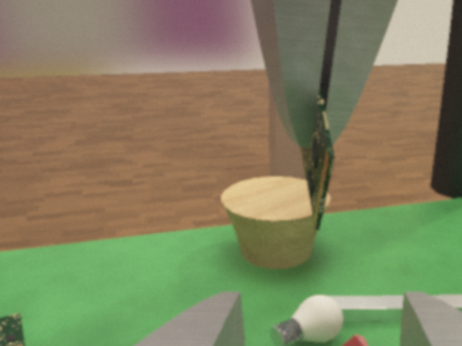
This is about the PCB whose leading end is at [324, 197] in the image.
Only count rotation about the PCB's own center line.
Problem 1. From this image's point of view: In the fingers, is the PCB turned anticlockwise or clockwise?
anticlockwise
